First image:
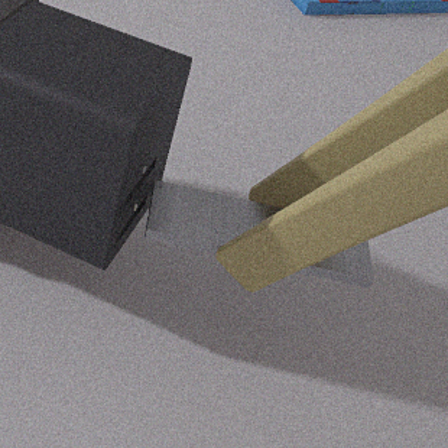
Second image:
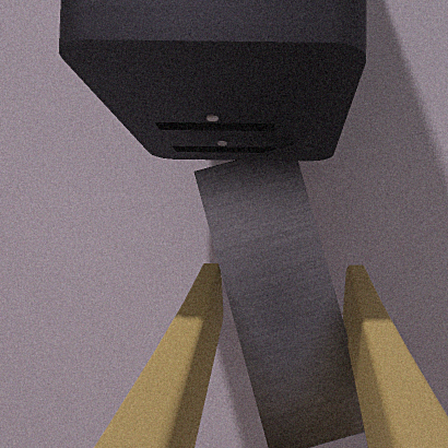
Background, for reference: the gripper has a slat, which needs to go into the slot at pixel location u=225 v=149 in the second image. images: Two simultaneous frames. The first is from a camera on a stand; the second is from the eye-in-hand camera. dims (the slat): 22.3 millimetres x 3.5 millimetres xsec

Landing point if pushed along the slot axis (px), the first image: (139, 203)
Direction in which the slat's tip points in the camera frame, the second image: [-0.27, -0.96, 0.05]
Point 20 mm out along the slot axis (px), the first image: (195, 247)
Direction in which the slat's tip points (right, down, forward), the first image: [-0.97, -0.21, 0.08]
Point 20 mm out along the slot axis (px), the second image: (223, 237)
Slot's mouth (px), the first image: (131, 220)
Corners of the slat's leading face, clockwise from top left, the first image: (154, 179), (146, 229), (143, 238), (152, 188)
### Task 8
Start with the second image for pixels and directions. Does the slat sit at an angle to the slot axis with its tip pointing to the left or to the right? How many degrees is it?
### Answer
Left, 16 degrees
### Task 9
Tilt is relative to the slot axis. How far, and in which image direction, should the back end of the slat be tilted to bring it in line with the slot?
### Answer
16° to the left
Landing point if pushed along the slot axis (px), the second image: (244, 145)
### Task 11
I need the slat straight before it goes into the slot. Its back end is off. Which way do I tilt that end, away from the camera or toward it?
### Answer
Away from the camera.
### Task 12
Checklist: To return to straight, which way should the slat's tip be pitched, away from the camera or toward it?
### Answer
The tip should be pitched 2° toward the camera.
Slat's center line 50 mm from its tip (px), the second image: (305, 381)
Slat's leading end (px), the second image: (244, 159)
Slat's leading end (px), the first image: (149, 207)
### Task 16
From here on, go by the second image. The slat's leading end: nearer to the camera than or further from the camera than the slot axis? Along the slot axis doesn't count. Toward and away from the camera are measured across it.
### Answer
Nearer
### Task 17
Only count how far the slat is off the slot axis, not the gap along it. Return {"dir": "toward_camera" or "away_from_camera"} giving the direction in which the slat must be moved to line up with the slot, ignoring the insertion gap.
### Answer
{"dir": "away_from_camera"}
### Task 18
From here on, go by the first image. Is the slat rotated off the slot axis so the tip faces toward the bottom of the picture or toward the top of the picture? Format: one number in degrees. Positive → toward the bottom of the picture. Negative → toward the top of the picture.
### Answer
+11
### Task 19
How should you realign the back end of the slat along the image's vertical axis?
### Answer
Tilt it down
